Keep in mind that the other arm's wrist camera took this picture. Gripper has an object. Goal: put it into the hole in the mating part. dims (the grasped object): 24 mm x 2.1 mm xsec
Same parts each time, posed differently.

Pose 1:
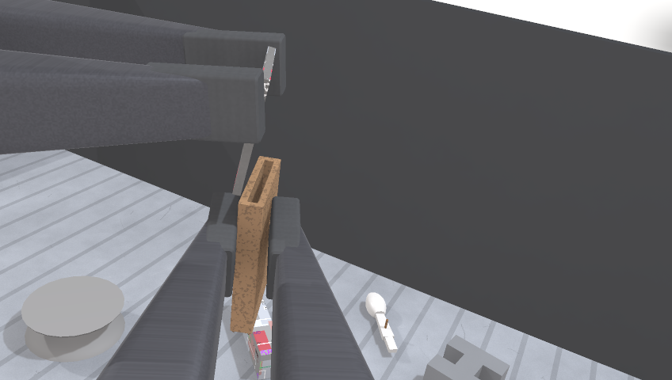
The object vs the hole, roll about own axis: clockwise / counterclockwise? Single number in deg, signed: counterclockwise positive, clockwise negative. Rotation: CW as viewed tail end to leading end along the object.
7
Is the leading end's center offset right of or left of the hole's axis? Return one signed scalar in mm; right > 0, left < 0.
-5.5
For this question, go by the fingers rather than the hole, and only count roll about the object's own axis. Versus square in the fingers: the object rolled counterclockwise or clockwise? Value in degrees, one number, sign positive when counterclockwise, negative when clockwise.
7
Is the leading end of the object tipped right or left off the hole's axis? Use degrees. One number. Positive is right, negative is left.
-9
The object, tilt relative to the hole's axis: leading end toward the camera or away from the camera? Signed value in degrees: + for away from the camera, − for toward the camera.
2
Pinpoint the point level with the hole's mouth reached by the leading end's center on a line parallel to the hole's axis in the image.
[240, 181]
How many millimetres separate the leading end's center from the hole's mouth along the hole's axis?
2.7 mm

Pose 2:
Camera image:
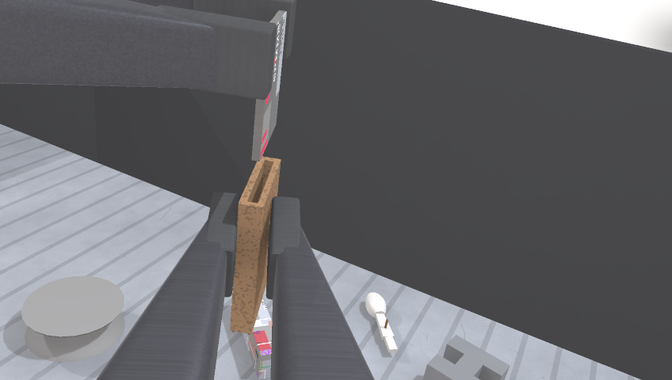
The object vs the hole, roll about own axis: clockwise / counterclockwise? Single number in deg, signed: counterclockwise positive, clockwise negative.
0
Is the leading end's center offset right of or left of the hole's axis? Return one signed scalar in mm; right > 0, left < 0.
0.0
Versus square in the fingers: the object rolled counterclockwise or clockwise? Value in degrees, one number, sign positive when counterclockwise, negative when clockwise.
0
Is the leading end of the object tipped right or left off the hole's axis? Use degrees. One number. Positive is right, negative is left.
0
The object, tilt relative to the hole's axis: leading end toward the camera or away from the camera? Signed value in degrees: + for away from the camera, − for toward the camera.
0
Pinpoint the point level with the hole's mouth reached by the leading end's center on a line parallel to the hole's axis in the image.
[261, 179]
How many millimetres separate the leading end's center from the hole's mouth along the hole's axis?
11.6 mm

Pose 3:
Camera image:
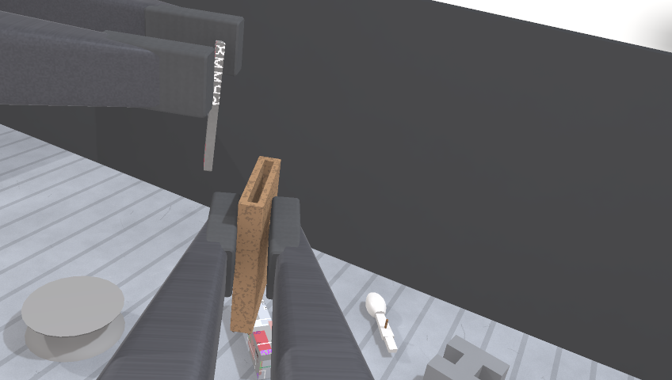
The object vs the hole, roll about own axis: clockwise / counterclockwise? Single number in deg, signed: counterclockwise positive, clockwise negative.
14
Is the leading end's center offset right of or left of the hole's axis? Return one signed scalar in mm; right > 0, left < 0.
-14.7
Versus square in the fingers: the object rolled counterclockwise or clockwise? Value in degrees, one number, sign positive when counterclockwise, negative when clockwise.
14
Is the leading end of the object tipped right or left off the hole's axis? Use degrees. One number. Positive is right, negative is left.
-3
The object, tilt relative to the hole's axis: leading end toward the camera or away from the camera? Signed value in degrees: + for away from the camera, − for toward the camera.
-15
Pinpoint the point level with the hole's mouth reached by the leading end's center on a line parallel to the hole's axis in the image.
[207, 171]
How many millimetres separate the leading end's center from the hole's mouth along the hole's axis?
3.3 mm

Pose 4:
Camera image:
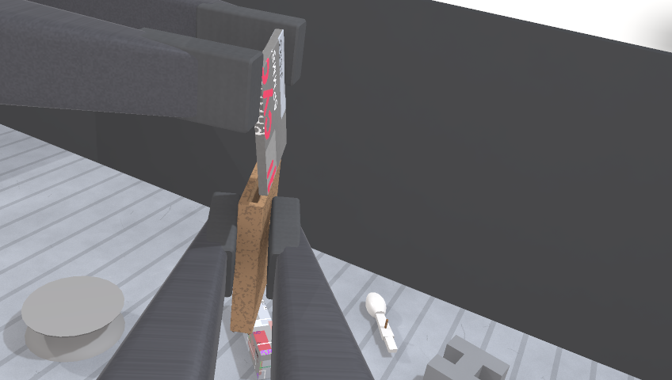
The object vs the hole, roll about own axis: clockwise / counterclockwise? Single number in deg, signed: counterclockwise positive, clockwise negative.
-2
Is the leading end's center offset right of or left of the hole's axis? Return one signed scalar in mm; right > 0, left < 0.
3.0
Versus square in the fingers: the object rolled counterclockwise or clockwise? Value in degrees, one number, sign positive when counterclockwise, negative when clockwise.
6
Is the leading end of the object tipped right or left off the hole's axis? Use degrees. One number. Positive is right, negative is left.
7
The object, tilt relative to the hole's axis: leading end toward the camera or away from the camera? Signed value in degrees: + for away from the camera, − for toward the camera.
7
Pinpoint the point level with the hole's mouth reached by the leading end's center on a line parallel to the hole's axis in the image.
[270, 198]
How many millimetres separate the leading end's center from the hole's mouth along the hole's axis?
9.2 mm

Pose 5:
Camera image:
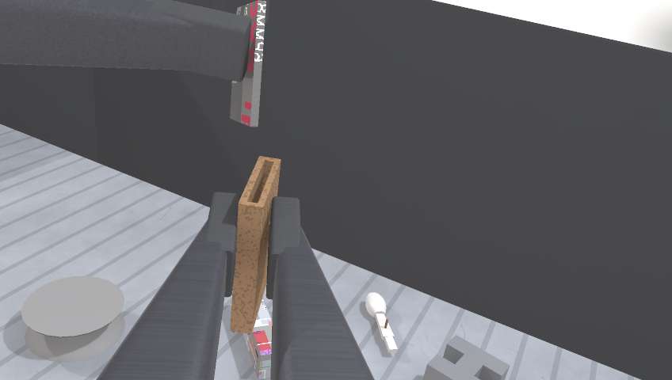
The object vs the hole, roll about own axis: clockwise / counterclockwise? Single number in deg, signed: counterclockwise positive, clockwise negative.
25
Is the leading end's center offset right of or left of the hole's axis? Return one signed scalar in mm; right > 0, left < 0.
-6.2
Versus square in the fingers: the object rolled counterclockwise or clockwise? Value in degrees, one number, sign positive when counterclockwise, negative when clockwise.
28
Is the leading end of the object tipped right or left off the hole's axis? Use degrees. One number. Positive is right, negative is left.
1
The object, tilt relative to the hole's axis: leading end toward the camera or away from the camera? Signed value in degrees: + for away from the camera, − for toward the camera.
-19
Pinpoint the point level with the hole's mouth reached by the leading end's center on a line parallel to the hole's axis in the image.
[240, 159]
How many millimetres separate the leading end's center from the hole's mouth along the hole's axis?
11.6 mm

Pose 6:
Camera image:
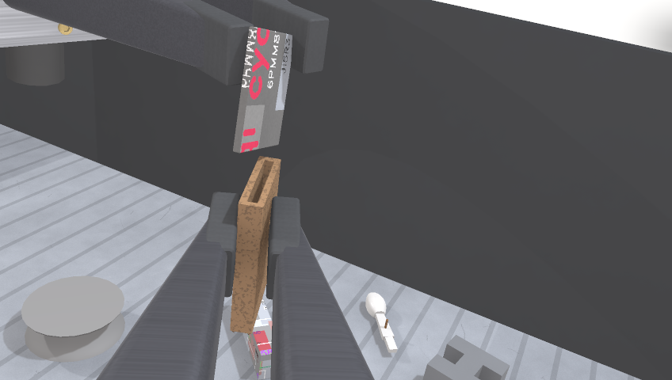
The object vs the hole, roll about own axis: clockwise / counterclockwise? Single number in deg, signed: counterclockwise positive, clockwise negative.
-17
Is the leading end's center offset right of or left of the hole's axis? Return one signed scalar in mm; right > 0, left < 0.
-1.8
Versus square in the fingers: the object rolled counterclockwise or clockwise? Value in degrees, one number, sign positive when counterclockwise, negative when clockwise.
26
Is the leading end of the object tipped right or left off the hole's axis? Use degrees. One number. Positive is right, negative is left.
-3
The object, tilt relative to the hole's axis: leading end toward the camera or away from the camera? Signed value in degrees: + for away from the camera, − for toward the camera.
-16
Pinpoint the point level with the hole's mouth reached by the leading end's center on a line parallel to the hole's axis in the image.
[255, 168]
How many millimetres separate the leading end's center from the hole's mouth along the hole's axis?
6.5 mm

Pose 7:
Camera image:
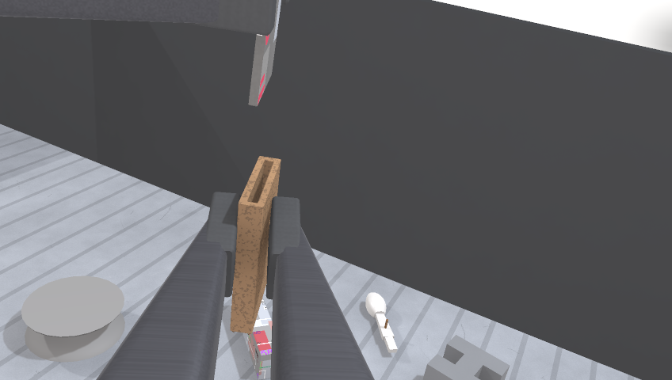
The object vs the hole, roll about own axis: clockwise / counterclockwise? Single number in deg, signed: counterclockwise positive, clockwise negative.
2
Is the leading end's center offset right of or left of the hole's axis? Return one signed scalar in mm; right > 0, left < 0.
-2.1
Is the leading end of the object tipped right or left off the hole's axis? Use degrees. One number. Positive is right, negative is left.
-2
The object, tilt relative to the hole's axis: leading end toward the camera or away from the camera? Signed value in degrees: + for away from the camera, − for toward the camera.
0
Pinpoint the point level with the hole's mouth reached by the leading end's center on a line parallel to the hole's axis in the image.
[253, 178]
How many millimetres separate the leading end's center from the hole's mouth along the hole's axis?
26.1 mm

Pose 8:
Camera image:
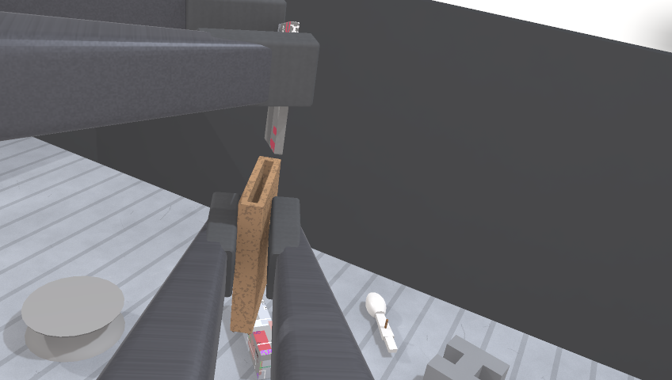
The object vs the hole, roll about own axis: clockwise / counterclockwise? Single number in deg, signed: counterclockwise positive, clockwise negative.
15
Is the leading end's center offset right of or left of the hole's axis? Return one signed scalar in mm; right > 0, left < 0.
2.2
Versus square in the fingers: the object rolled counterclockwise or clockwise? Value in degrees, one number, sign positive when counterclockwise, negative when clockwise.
-8
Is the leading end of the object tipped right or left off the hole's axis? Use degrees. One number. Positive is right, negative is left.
-2
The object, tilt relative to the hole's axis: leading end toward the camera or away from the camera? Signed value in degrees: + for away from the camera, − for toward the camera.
-17
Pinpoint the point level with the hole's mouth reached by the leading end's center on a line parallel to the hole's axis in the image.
[269, 181]
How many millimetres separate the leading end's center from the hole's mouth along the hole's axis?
10.6 mm
